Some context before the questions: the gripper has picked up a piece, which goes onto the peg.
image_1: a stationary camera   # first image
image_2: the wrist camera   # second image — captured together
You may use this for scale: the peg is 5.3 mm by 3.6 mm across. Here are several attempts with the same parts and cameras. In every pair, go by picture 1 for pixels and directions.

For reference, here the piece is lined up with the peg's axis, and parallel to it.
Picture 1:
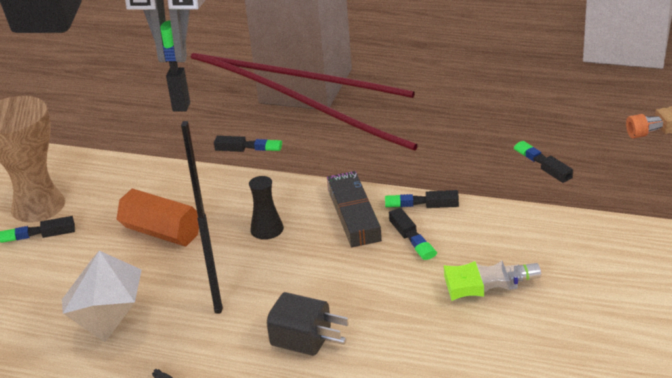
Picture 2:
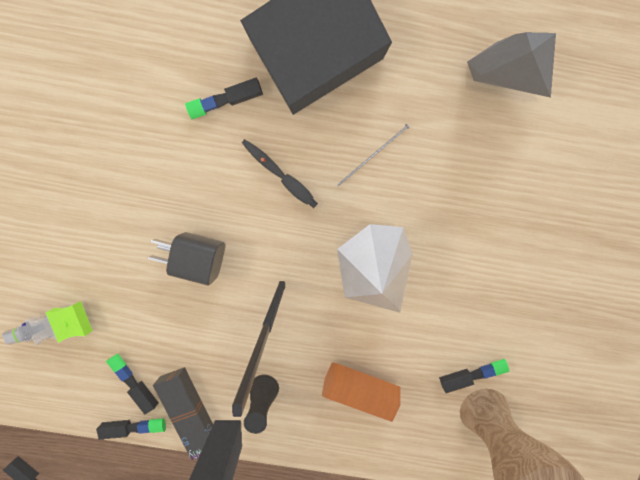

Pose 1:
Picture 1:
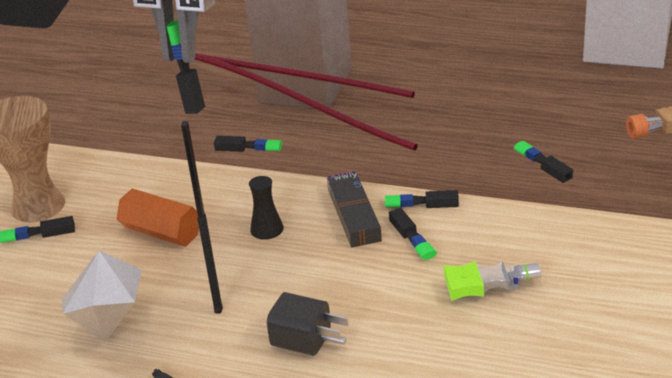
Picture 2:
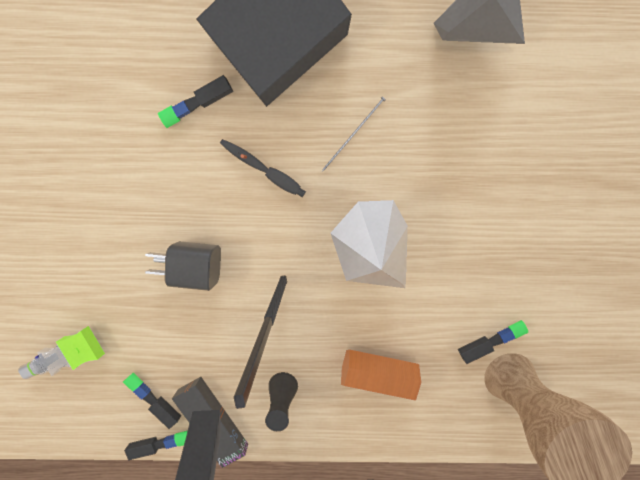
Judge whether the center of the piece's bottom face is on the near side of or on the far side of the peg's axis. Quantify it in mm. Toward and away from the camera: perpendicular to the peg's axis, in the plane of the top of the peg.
near side, 3 mm

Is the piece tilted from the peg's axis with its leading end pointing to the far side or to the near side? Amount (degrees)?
near side, 11°

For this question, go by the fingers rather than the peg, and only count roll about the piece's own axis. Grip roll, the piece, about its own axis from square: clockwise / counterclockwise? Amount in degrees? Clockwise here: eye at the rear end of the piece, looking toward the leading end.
clockwise, 5°

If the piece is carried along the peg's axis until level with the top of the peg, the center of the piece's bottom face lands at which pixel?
[197, 124]

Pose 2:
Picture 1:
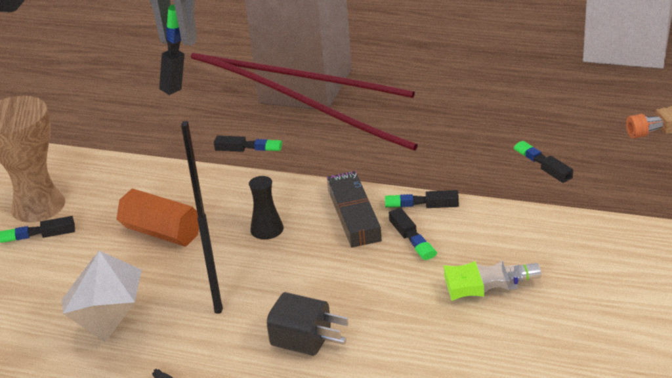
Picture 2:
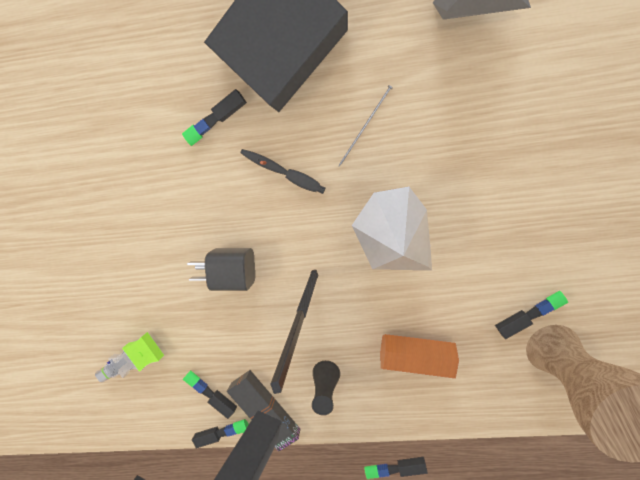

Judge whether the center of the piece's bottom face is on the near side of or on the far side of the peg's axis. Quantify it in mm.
near side, 2 mm

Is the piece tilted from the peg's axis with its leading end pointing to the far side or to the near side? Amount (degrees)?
far side, 3°

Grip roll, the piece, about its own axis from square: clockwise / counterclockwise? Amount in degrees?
clockwise, 13°

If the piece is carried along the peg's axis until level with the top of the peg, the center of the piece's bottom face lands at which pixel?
[177, 126]
